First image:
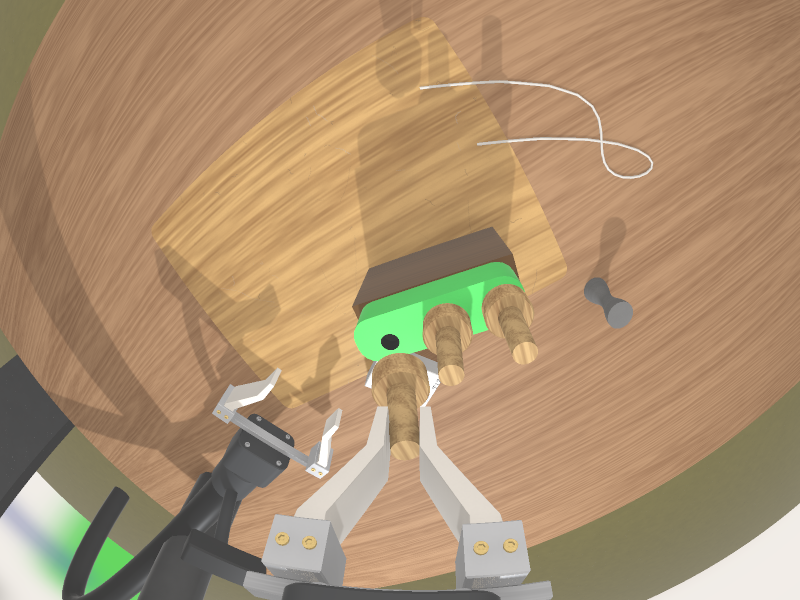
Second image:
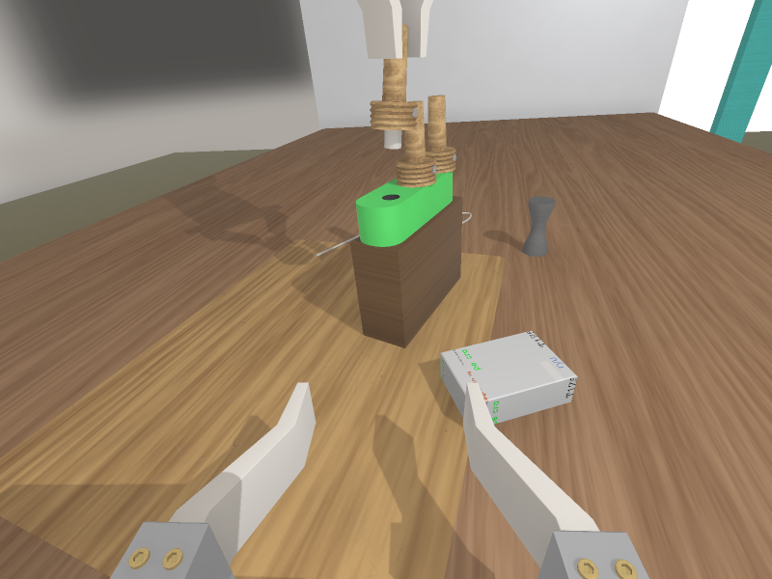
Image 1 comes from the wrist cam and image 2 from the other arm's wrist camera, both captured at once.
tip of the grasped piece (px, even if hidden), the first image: x=398, y=363
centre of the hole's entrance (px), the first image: x=390, y=342
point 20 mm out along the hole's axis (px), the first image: x=386, y=361
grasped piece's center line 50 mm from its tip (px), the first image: x=404, y=436
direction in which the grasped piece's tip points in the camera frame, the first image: [-0.06, -0.46, 0.89]
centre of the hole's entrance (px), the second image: x=390, y=197
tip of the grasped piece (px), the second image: x=392, y=147
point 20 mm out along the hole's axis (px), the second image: x=388, y=162
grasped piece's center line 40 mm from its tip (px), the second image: x=395, y=66
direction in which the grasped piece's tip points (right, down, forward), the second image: [-0.03, 0.89, 0.46]
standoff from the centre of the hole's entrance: 26.2 mm
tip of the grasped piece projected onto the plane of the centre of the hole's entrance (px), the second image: x=395, y=193
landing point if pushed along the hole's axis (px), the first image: x=402, y=337

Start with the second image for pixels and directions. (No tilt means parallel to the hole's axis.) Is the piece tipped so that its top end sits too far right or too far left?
right

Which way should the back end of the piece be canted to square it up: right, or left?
It should be canted left.

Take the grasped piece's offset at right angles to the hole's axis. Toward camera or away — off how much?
7.1 mm away from the camera.

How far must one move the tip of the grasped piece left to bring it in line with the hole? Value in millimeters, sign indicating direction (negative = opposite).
3.1

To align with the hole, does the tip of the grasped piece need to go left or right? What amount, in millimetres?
left, 3.1 mm

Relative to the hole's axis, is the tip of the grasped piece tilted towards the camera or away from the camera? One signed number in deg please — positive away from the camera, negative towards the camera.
-3.1

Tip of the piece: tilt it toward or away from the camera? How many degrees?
Away, 3.1°
